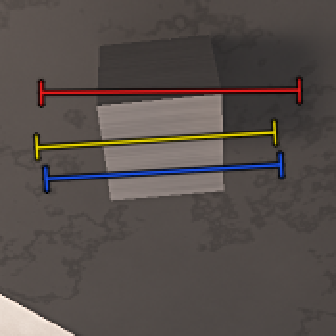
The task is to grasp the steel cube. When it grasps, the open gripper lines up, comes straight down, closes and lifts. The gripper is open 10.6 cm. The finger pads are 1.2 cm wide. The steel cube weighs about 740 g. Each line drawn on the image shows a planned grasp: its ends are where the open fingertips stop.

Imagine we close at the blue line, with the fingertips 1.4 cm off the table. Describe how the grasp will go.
The fingers miss it, and close on air.
